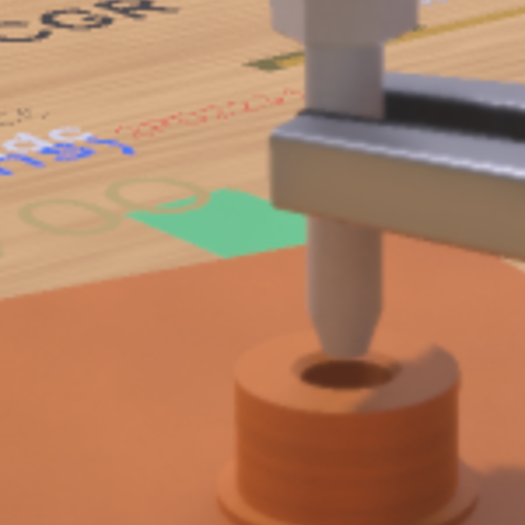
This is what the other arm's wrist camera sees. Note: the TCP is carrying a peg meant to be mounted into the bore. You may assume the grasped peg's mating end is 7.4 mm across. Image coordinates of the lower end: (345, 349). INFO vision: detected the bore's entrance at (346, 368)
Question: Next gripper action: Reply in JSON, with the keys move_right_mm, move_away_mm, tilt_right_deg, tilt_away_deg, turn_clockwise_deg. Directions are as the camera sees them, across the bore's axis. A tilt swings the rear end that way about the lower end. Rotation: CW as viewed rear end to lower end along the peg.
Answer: {"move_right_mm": 0.1, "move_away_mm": 0.1, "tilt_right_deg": 0, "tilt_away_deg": 0, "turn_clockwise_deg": 0}

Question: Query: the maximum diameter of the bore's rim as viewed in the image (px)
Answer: 92

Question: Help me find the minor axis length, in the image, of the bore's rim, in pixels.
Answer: 35

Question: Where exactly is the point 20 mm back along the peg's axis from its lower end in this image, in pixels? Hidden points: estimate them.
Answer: (344, 152)

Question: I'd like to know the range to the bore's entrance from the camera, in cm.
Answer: 24.3 cm

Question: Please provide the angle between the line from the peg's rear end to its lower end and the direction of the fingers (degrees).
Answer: 90

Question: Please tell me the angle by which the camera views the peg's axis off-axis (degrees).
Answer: 68

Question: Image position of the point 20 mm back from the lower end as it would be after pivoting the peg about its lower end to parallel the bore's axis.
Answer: (344, 152)

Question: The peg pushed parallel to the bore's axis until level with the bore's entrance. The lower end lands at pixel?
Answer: (345, 369)

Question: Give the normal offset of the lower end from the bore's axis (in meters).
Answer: 0.0002
